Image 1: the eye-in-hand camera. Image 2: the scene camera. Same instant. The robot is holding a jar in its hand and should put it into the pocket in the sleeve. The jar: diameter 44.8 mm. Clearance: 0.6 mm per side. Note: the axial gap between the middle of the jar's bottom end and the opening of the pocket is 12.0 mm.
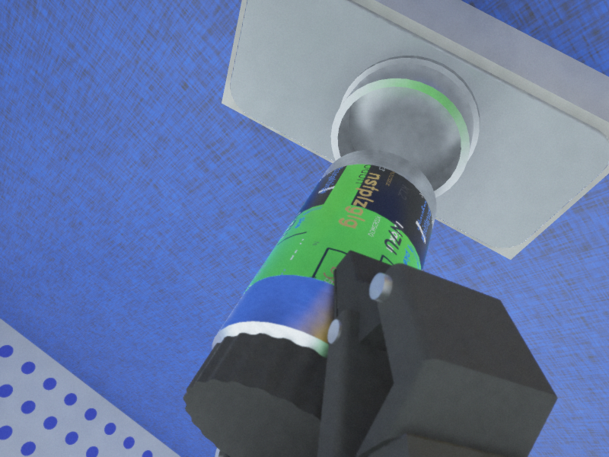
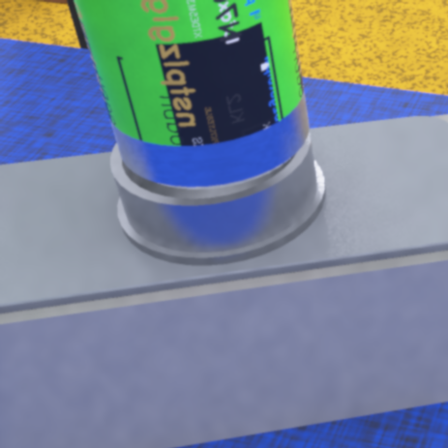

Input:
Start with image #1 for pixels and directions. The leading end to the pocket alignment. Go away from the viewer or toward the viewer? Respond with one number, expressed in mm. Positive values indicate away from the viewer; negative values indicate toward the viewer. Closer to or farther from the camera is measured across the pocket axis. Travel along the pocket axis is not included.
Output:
-17.2
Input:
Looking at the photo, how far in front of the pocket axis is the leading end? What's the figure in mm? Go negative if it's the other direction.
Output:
-17.2
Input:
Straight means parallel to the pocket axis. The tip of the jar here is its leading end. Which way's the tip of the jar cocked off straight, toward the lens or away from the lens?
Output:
Away
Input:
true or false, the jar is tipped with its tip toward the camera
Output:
false
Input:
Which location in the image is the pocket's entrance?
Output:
(396, 147)
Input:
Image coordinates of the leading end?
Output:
(376, 200)
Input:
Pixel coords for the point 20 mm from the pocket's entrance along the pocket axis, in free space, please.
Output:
(383, 175)
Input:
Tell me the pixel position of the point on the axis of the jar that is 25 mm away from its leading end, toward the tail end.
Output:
(359, 240)
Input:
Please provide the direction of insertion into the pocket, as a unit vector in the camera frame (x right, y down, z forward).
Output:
[0.37, -0.61, 0.70]
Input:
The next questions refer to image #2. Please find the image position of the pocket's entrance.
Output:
(212, 146)
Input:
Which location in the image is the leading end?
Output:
(217, 141)
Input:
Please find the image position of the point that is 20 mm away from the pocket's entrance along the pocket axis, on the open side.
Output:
(196, 79)
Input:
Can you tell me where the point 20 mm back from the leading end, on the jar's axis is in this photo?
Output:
(201, 67)
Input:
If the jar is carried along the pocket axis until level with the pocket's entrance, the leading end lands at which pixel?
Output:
(226, 181)
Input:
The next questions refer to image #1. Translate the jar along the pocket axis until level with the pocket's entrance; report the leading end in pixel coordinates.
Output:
(384, 184)
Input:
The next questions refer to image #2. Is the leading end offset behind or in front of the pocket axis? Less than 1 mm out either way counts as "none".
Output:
In front
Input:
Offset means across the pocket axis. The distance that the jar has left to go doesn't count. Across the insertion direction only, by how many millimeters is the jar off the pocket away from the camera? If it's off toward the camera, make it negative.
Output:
-17.2 mm
